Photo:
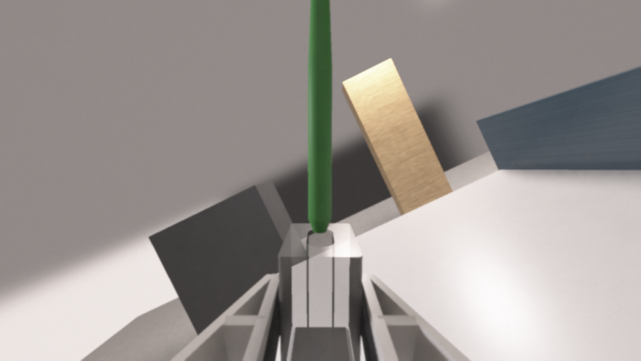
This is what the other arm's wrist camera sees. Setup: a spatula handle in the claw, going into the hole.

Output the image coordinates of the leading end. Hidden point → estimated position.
(319, 228)

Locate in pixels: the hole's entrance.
(320, 236)

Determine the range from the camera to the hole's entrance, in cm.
7.2 cm

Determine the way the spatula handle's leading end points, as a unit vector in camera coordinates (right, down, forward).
[0.00, 0.99, 0.11]

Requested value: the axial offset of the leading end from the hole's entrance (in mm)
2.1 mm

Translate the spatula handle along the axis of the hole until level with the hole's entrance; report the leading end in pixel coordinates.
(319, 236)

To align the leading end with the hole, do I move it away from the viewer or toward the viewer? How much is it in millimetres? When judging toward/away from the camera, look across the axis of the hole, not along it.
toward, 0.7 mm

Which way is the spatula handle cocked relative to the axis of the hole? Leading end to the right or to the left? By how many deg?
left, 0.1°
